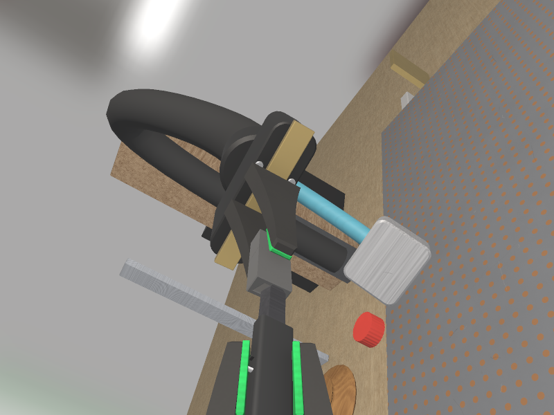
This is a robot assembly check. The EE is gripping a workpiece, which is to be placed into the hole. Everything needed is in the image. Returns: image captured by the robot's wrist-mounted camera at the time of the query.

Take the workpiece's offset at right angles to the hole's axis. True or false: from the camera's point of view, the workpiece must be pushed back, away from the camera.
True
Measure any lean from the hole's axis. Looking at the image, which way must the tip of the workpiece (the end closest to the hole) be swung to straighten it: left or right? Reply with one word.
left
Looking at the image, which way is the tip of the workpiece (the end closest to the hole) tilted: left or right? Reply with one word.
right
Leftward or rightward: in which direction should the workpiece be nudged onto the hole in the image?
Leftward
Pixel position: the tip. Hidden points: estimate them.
[275, 289]
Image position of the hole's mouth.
[269, 291]
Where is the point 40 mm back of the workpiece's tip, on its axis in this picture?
[270, 390]
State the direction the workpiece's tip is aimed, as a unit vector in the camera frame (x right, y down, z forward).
[0.03, -0.47, 0.88]
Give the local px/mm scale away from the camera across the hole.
2.1
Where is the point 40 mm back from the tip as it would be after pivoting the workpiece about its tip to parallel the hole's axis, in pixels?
[275, 390]
